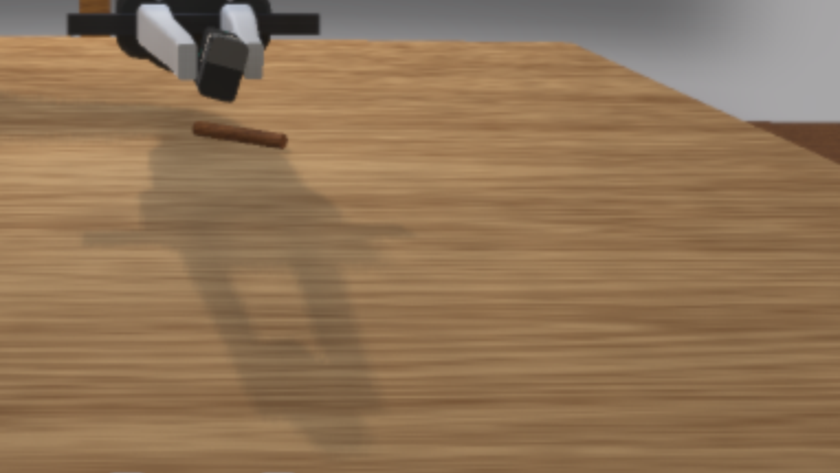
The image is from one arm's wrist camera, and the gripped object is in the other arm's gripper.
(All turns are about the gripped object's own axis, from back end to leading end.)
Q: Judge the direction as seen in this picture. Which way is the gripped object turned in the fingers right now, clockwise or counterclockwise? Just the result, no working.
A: clockwise
